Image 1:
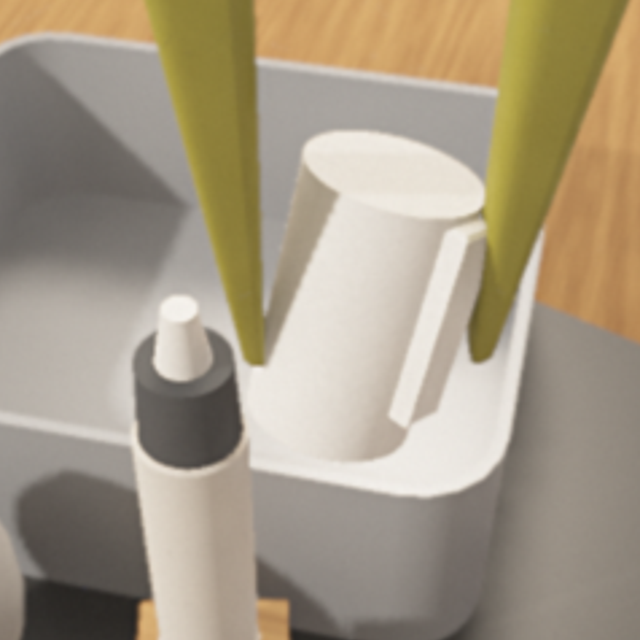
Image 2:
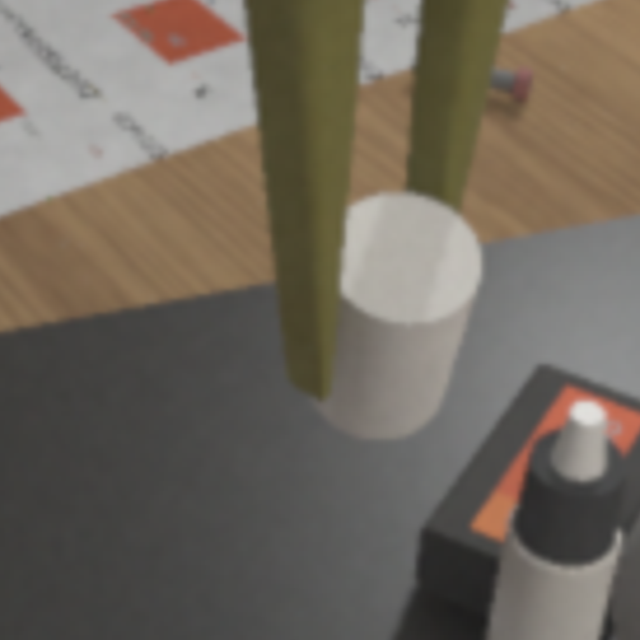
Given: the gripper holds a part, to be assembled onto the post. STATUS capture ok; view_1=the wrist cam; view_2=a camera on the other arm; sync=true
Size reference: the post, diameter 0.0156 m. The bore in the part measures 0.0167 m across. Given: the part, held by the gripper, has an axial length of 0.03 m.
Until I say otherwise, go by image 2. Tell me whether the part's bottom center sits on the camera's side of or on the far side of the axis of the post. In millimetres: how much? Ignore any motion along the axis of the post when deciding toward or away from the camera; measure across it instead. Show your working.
Image 2: bottom at (374, 379), post at (587, 413)
Image 1: bottom at (328, 413), post at (178, 308)
Let g be the gap along the axis, d the offset away from image 2's camera, and s the offset to the right in image 2
s ≈ -29.6 mm
In image 2 it looks -1.2 mm out along the axis: 0.74 g + 0.67 d + 0.05 s = -1.2
In image 1 it looks 15.9 mm across the axis (right is positive): -0.93 d - 0.36 s = 15.9
Solving: g = 5.5 mm, d = -5.6 mm
Answer: Camera's side, 5.6 mm
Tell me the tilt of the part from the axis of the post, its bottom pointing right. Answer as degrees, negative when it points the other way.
-6
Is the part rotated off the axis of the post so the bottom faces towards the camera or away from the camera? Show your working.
If it were straight, the part would be seen about 48° from end-on
It's seen about 30° from end-on
Its rear end leans 48 - 30 = 18° towards the camera, so its bottom points away from the camera
Answer: Away
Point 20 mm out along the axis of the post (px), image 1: (167, 184)
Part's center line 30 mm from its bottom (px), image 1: (394, 174)
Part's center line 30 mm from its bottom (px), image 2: (404, 257)
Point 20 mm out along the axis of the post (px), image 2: (610, 302)
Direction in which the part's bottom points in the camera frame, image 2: [-0.09, 0.51, 0.86]
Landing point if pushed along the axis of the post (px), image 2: (372, 408)
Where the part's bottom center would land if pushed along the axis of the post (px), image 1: (327, 445)
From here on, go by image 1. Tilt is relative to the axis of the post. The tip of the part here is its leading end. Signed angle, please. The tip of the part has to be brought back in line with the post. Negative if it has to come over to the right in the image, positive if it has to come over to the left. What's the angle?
-13°
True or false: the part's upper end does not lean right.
false
